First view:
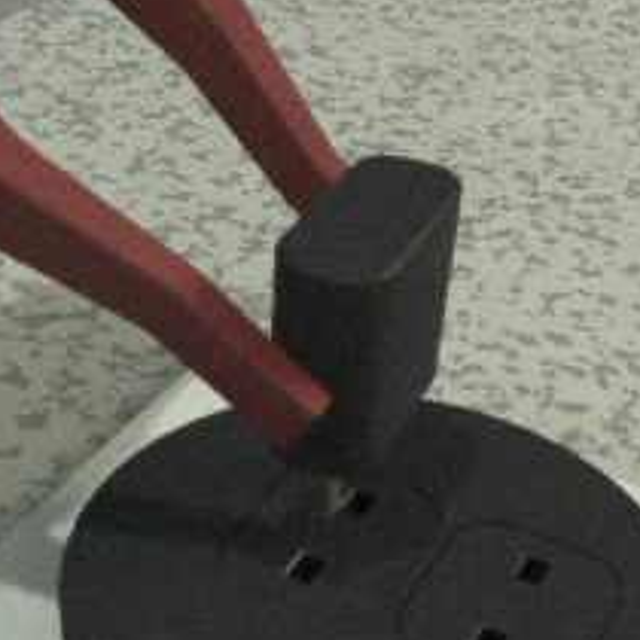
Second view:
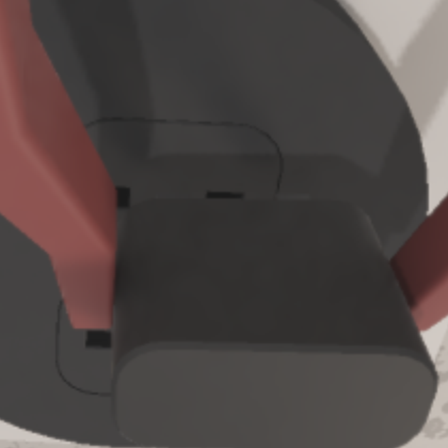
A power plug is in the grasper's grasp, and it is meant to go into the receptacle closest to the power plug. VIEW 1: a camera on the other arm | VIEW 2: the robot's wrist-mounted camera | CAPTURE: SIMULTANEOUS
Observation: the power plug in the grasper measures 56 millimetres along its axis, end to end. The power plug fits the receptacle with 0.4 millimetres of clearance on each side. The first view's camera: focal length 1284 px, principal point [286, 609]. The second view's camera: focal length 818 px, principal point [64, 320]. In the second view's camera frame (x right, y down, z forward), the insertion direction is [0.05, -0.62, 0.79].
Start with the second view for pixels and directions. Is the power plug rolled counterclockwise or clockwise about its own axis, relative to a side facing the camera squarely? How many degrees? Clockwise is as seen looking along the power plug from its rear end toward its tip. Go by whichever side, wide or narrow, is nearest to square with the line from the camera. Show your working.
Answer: Across its tip, its midline runs from [156, 200] to [306, 202]
Square to the camera, that would run from [158, 217] to [307, 185]
So it's rolled about 15° clockwise
Answer: Clockwise, 15°
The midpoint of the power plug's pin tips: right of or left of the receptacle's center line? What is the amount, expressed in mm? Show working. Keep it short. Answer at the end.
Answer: Tip at [231, 201], receptacle at [167, 200]
Gap along the axis ≈ 4.4 mm
Pushed straight in, it lands at [228, 190]
Its miss has a component of 62.4 px right
Scale that way ≈ 5.19 px/mm
Offset = 62.4 / 5.19 = 12.0 mm
Answer: Right, 12.0 mm
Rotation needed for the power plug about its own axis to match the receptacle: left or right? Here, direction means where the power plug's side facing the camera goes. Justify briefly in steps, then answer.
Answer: Across its tip, its midline runs from [156, 200] to [306, 202]
Matched to the receptacle, that would run from [156, 197] to [306, 205]
So it's rolled about 3° left
Answer: Right
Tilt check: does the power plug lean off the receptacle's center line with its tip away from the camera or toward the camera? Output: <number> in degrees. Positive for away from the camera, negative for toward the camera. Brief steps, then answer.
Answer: If it were straight, the power plug would be seen about 31° from end-on
It's seen about 30° from end-on
Its rear end leans 31 - 30 = 1° toward the camera, so its tip points away from the camera
Answer: 1
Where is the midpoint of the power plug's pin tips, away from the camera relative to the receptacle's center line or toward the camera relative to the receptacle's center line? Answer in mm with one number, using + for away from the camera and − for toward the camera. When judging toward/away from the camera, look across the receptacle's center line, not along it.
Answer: 0.0
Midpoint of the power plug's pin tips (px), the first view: [347, 477]
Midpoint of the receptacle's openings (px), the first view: [332, 533]
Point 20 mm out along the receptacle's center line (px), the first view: [341, 450]
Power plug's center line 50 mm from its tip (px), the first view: [369, 245]
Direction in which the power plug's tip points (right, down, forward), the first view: [-0.04, 0.71, 0.71]
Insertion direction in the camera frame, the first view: [-0.05, 0.71, 0.70]
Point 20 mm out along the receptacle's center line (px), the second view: [172, 257]
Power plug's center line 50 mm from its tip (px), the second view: [264, 375]
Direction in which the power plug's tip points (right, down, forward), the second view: [0.07, -0.61, 0.79]
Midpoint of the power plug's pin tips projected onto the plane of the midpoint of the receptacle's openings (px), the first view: [345, 495]
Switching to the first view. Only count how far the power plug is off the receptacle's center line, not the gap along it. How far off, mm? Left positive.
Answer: -1.7 mm
